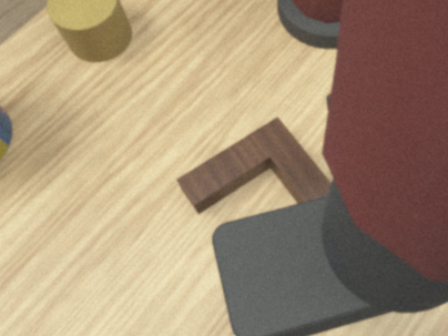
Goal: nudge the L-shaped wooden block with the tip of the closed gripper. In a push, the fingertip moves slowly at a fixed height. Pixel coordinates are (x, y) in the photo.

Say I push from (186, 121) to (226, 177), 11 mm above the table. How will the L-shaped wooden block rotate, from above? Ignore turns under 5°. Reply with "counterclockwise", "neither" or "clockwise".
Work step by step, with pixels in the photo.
In the photo, it goes mostly down.
The center of mass is at (272, 177).
The push's line passes left of the center of mass.
Pushing down, left of the center of mass, turns it counterclockwise.
Answer: counterclockwise
